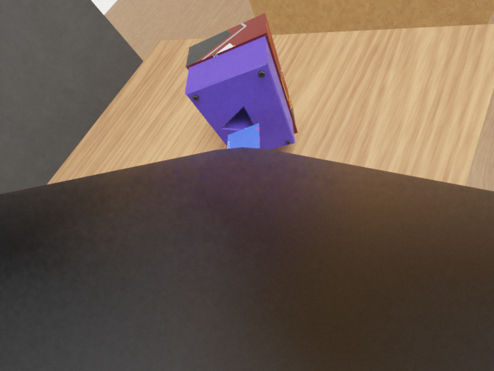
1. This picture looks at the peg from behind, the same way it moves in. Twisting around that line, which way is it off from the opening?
Clockwise.

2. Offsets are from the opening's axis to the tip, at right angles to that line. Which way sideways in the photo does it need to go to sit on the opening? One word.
left

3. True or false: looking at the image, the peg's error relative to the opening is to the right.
True
